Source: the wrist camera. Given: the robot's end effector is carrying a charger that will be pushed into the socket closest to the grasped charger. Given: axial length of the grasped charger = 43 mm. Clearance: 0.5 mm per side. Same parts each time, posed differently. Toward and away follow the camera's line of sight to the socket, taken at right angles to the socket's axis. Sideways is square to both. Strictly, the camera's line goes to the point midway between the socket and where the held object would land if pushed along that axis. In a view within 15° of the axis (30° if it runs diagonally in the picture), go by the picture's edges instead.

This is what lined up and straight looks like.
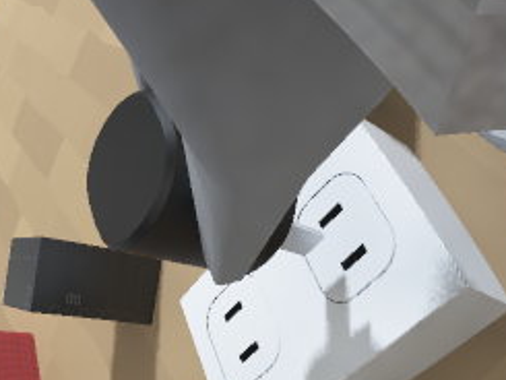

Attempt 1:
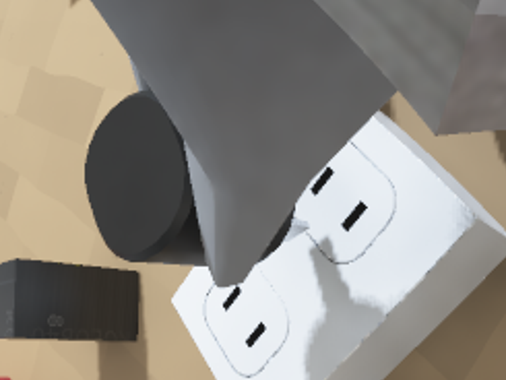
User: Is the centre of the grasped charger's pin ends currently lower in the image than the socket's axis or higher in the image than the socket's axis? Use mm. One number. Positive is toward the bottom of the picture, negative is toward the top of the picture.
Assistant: 5.5

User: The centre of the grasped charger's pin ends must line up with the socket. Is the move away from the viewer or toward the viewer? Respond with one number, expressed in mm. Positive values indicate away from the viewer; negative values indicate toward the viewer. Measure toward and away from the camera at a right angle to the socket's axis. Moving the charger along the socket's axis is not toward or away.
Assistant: -4.3

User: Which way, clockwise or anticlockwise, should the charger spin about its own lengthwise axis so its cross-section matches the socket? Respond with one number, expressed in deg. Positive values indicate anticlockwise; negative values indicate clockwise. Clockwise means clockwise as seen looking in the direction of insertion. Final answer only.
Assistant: 19

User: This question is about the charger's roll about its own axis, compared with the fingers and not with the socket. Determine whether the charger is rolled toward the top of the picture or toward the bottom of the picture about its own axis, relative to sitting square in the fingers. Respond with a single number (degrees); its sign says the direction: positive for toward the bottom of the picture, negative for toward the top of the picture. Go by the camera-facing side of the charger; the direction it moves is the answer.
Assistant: 10

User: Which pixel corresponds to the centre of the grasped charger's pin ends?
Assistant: x=287, y=206

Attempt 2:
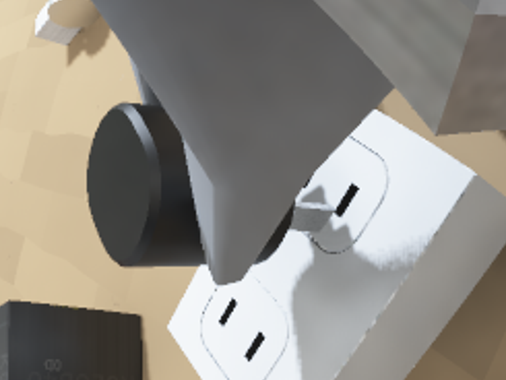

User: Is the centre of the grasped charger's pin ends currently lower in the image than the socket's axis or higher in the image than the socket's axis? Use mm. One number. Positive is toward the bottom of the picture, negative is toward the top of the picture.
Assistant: 3.4

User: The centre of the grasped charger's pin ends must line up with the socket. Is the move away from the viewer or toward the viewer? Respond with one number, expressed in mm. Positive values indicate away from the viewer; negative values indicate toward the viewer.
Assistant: -0.6

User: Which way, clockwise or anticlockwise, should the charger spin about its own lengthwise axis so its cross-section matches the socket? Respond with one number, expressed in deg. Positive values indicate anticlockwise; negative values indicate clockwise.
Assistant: 16

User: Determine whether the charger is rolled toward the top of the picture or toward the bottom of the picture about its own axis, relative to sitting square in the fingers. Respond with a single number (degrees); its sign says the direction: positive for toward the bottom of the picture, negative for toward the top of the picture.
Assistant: -1

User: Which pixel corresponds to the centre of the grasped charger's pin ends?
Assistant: x=312, y=196

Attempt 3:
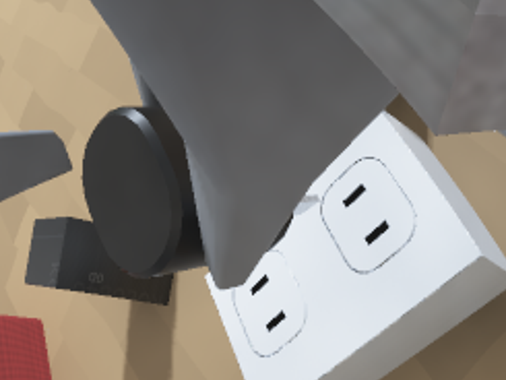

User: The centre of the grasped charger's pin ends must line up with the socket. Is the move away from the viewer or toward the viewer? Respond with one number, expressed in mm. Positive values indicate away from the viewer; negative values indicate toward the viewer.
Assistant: 2.3

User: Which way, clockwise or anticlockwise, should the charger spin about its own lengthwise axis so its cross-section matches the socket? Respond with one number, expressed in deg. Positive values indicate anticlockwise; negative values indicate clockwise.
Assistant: 14

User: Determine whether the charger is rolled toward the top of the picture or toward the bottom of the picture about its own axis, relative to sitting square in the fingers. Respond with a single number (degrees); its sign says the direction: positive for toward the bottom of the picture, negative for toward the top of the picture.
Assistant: 16

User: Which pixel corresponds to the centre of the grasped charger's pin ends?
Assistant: x=296, y=178

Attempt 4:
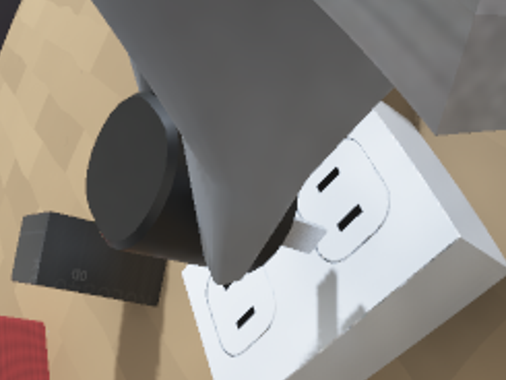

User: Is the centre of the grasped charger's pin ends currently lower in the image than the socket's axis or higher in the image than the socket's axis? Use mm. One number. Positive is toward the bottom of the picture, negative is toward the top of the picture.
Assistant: 8.0

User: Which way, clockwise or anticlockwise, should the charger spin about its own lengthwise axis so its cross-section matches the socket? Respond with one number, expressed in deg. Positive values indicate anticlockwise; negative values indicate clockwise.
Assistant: -9

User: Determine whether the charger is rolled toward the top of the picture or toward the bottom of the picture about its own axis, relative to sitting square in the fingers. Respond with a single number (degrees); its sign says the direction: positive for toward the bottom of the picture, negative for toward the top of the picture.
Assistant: -9

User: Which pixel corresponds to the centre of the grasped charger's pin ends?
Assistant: x=302, y=221

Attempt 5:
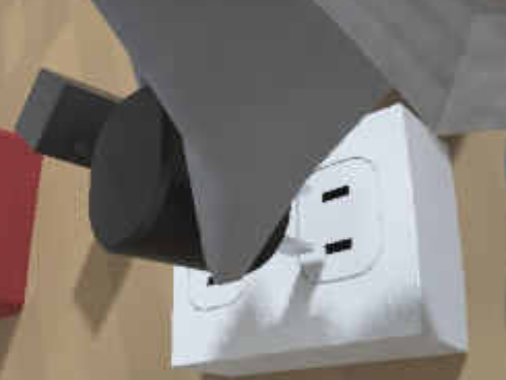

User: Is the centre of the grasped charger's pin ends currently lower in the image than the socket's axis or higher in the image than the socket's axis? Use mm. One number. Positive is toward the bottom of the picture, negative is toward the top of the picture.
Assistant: 3.7

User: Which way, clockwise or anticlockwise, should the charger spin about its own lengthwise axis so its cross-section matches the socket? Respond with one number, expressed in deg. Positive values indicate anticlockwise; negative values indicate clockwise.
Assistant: 3

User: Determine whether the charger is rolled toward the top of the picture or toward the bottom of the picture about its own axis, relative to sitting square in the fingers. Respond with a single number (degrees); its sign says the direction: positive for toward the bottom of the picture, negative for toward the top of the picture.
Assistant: 29

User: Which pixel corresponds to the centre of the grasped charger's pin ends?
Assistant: x=302, y=221

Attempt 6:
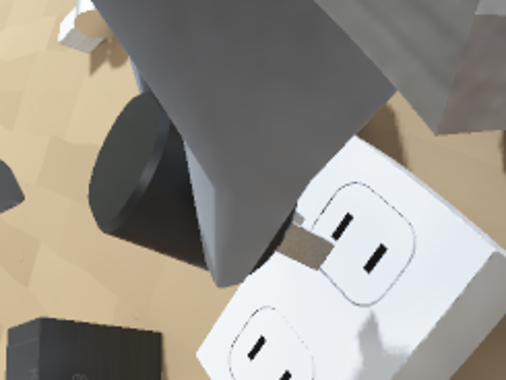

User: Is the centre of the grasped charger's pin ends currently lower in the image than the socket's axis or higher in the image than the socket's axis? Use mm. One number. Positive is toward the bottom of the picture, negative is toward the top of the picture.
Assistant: 3.8

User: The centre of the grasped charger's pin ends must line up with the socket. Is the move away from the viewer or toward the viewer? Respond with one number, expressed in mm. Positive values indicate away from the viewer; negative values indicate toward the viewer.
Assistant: 2.3

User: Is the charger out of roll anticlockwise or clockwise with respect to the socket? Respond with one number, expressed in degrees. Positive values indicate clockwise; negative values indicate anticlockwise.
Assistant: -4

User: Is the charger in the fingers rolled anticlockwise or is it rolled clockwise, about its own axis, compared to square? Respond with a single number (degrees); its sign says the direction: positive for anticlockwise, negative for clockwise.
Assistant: 19

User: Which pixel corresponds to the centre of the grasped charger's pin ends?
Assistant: x=311, y=242
